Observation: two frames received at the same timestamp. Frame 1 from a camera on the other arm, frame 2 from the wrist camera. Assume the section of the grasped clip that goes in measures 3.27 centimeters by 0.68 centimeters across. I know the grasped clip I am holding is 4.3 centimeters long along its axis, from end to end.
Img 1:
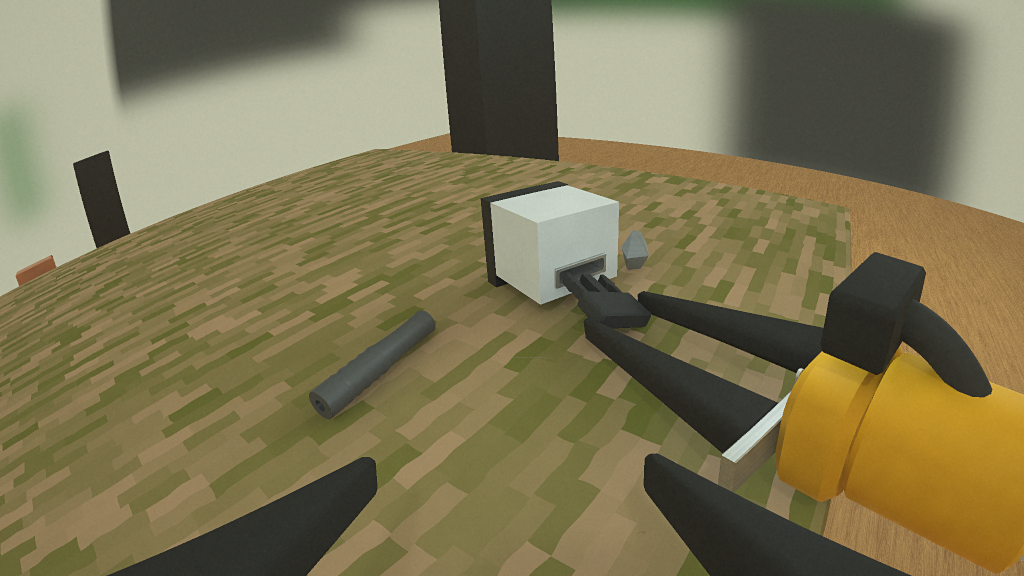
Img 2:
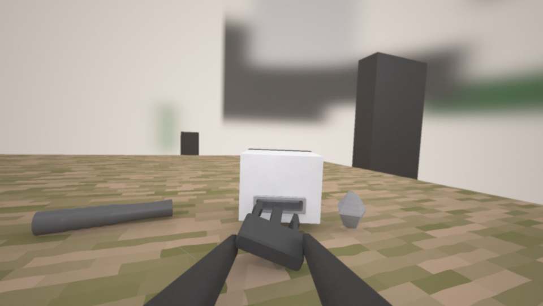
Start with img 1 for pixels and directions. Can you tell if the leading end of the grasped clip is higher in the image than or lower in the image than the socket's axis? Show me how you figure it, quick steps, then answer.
Leading end at [583, 278], socket at [582, 270]
Gap along the axis ≈ 3.5 mm
Pushed straight in, it lands at [580, 276]
Its miss has a component of 6.2 px down in the image
Scale that way ≈ 1.7 px/mm
Offset = 6.2 / 1.7 = 3.6 mm
Final answer: Lower
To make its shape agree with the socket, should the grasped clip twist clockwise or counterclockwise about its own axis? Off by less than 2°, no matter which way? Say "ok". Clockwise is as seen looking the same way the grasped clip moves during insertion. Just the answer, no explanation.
Counterclockwise
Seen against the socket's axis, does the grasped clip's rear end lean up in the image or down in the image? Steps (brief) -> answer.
Leading end at [583, 278]
30 mm back along its center line: [613, 308]
If it were straight, that would be at [619, 297]
The difference has a component of 11.9 px down in the image
At about 1.85 px/mm, that's 11.9 / 1.85 = 6.4 mm
Its rear end leans asin(6.4 / 30) = 12° that way, so its leading end points up in the image
Final answer: Down
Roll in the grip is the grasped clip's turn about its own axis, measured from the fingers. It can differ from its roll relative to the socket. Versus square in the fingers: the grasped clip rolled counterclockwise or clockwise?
Clockwise
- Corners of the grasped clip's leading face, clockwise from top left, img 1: [566, 272], [604, 274], [600, 284], [561, 282]
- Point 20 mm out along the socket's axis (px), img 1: [605, 282]
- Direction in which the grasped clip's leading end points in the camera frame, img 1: [-0.43, -0.54, 0.72]
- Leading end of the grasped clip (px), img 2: [277, 211]
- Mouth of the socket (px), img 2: [279, 205]
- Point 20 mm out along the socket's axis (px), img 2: [280, 215]
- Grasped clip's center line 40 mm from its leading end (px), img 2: [269, 250]
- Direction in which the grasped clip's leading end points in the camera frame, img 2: [0.13, -0.25, 0.96]
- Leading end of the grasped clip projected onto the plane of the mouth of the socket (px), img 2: [277, 209]
